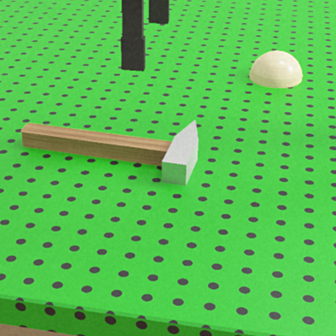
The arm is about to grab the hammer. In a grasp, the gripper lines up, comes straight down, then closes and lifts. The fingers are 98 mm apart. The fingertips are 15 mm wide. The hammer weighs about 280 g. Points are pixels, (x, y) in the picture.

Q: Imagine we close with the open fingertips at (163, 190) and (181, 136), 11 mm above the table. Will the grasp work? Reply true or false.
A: false
